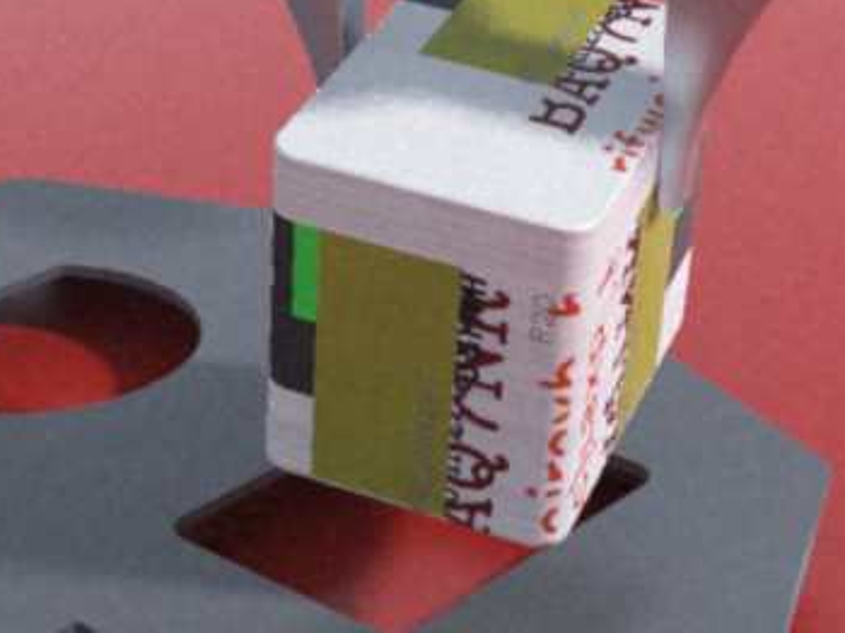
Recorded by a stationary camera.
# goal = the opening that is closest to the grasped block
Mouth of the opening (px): (418, 499)
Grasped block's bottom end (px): (484, 381)
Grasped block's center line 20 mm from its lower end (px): (494, 251)
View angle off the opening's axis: 61°
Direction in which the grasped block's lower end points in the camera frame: [-0.05, 0.87, 0.49]
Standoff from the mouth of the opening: 18 mm
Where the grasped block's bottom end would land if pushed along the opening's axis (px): (479, 505)
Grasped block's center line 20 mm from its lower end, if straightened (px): (488, 235)
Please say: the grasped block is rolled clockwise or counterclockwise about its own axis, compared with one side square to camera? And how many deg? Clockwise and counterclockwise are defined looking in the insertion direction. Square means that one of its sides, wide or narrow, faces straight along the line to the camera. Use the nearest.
18° clockwise
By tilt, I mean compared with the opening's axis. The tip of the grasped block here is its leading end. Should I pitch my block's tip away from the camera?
No.
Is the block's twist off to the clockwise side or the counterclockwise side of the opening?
counterclockwise
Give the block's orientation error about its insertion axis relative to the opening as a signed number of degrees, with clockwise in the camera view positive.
-18°
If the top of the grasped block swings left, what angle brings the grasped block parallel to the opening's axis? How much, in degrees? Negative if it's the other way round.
2
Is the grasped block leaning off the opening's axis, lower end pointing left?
Yes
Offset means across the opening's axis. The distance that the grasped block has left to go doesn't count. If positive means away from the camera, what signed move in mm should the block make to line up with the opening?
+1 mm
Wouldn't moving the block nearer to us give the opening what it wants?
No
